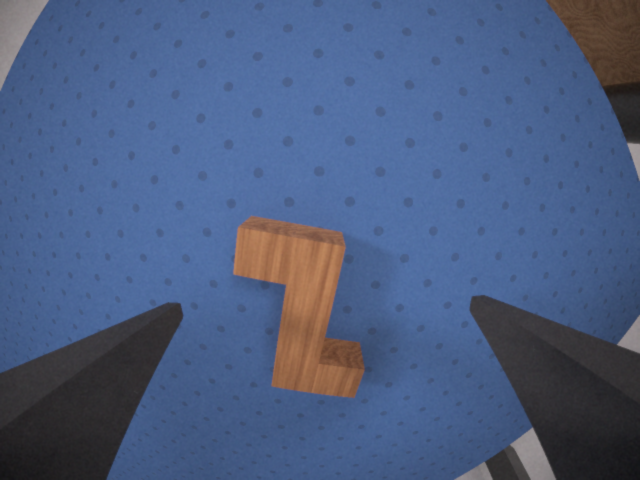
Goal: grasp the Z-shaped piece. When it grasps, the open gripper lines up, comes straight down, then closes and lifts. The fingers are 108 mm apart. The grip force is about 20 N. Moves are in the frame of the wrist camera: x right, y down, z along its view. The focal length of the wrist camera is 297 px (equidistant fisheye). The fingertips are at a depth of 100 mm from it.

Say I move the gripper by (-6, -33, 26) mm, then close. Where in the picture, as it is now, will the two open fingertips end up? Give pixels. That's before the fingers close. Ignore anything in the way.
(192, 224) and (432, 218)

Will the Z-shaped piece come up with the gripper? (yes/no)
no
